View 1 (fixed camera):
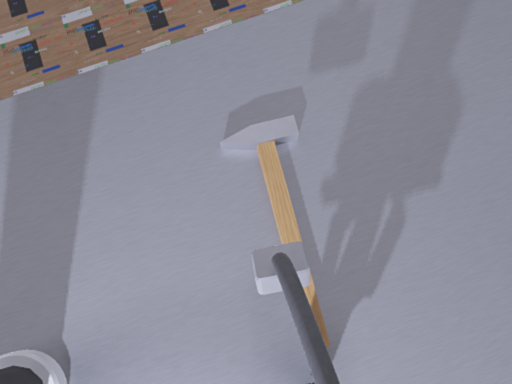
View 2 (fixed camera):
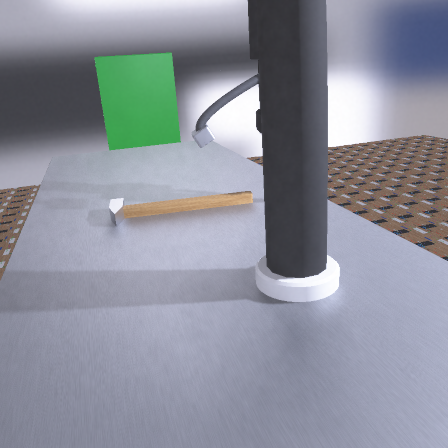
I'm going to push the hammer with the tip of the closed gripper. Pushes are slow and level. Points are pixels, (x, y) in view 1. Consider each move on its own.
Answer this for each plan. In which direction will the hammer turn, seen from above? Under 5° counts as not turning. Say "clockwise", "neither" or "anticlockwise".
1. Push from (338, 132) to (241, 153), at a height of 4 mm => anticlockwise
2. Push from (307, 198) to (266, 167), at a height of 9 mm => clockwise
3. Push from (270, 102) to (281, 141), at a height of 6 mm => clockwise
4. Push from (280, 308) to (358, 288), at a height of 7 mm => anticlockwise
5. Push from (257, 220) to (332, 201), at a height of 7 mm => anticlockwise
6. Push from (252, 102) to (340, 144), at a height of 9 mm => clockwise
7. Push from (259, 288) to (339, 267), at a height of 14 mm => anticlockwise
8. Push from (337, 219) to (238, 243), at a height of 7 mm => clockwise
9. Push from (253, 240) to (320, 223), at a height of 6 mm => anticlockwise
